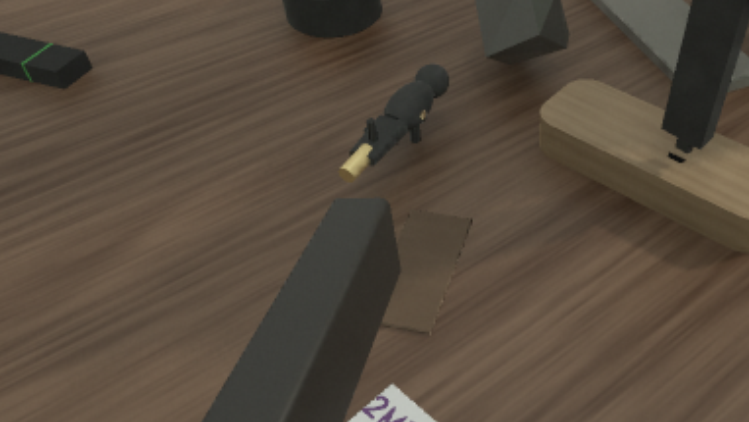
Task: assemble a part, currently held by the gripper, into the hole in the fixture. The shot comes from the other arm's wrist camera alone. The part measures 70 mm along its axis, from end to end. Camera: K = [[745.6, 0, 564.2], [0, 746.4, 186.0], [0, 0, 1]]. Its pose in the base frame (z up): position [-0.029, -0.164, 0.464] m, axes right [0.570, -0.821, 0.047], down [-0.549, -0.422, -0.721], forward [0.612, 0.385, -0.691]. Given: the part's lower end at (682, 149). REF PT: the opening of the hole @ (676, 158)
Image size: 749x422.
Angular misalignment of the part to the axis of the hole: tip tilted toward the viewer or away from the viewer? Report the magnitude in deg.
Away, 1.1°
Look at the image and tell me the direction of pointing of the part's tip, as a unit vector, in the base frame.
[0.00, 0.05, -1.00]
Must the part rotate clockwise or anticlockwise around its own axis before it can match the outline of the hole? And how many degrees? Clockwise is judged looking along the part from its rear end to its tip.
Hard to tell from this view: probably between 25.0° clockwise and 13.0° anticlockwise. I'd look again from closer, or from another side.
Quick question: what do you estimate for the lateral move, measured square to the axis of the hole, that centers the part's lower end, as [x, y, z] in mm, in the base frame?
[-0.1, 1.1, 0.0]
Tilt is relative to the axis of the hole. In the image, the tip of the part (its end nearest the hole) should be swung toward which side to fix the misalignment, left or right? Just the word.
right
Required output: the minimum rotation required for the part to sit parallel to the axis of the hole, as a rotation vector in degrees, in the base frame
[-3, 0, 0]
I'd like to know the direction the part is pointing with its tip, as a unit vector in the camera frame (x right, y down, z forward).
[-0.09, 0.70, 0.71]
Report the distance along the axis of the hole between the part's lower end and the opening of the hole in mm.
4 mm
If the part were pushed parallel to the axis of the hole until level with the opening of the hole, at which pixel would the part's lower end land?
(680, 159)
